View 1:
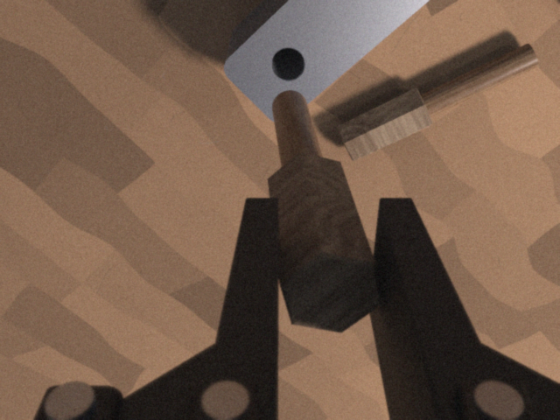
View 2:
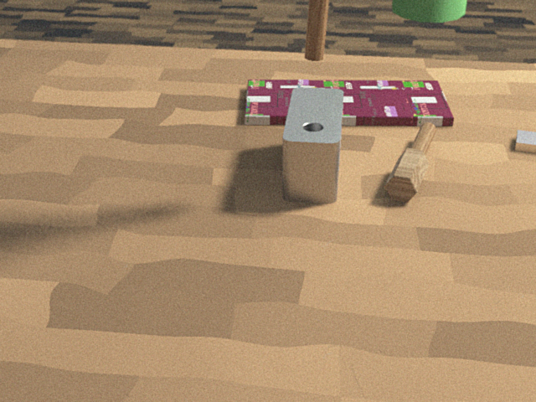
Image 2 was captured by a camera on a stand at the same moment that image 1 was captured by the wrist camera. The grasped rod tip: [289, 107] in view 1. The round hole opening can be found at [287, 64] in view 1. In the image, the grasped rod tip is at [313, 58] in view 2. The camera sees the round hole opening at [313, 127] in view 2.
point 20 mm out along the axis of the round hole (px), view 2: [314, 92]
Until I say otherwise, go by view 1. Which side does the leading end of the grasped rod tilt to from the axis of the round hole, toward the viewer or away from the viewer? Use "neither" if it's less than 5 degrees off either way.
neither
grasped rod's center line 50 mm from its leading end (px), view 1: [312, 206]
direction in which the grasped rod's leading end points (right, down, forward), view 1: [-0.07, -0.54, 0.84]
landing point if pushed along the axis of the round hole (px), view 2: [311, 126]
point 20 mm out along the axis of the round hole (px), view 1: [288, 86]
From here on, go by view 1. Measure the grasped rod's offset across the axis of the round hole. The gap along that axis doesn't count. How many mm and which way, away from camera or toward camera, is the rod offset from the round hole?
1.1 mm toward the camera.
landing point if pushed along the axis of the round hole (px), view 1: [288, 61]
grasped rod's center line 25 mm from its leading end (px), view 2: [318, 8]
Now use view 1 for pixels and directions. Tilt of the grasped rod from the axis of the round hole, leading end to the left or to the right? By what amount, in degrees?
left, 4.3 degrees
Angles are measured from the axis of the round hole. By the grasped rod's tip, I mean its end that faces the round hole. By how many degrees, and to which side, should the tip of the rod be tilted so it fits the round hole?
4.3° to the right
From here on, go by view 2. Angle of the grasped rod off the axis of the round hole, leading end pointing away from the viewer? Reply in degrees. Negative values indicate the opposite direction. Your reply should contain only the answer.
-3.0
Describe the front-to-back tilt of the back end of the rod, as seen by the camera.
Leaning away from the camera
